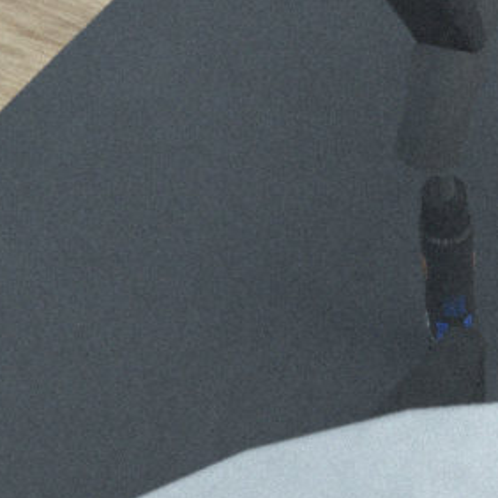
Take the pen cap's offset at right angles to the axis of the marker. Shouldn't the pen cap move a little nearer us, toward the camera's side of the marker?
No
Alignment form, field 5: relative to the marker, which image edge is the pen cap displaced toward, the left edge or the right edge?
Left edge
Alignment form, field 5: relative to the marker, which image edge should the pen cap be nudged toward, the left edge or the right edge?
Right edge
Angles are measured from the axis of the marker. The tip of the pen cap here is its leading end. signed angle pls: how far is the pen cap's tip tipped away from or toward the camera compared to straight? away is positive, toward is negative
-16.7°
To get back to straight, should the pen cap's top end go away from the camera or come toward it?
Toward
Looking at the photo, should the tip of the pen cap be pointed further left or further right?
It should be pointed further right.
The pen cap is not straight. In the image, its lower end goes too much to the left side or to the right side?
left
